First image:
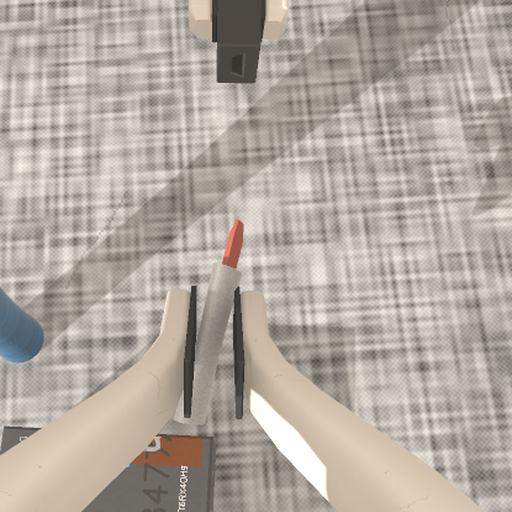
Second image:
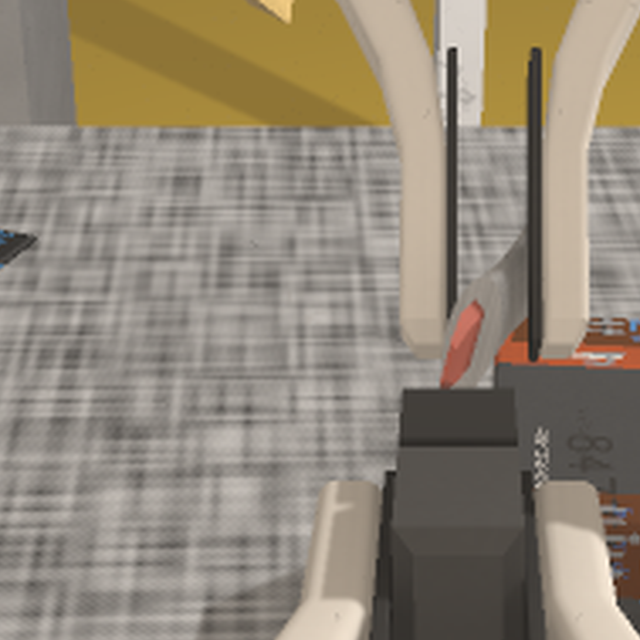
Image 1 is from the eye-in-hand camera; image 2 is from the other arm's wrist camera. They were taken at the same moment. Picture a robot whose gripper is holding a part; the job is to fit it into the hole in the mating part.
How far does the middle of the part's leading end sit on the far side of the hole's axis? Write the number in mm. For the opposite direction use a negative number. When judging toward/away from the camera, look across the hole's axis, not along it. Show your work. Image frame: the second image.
The second image: tip at (448, 364), hole at (458, 486)
The first image: tip at (239, 221), hole at (237, 66)
Let g be the gap along the axis, d the offset away from the second image's camera, and s the offset to the right in the second image
s ≈ -0.8 mm
In the second image it looks 10.2 mm out along the axis: 0.4 g - 0.92 d - 0.01 s = 10.2
In the first image it looks 26.1 mm out along the axis: 0.9 g + 0.44 d - 0.01 s = 26.1
Solving: g = 28.4 mm, d = 1.3 mm
Answer: 1.3
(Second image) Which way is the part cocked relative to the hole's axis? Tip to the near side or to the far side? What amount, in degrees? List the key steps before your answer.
Tip at (448, 364)
30 mm back along its center line: (519, 280)
If it were straight, that would be at (449, 260)
The difference has a component of 17.0 px to the far side
At about 9.84 px/mm, that's 17.0 / 9.84 = 1.7 mm
Its tail end leans asin(1.7 / 30) = 3° that way, so its tip points to the near side
Answer: 3 degrees to the near side
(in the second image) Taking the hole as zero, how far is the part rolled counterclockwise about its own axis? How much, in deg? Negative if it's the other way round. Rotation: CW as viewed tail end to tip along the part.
15
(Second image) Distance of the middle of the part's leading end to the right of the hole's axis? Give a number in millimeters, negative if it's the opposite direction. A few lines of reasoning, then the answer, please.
Tip at (448, 364), hole at (458, 486)
Gap along the axis ≈ 28.4 mm
Pushed straight in, it lands at (446, 502)
Its miss has a component of 11.7 px left
Scale that way ≈ 14.47 px/mm
Offset = 11.7 / 14.47 = 0.8 mm
Answer: -0.8
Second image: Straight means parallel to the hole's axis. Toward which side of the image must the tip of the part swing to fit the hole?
Right
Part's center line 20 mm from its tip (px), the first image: (212, 331)
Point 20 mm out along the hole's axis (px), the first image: (235, 173)
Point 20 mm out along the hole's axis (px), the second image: (458, 386)
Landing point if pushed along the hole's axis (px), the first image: (241, 69)
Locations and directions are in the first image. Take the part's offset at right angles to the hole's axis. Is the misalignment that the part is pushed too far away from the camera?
Yes
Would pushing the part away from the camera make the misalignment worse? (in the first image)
Yes
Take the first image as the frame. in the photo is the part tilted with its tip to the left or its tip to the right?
right
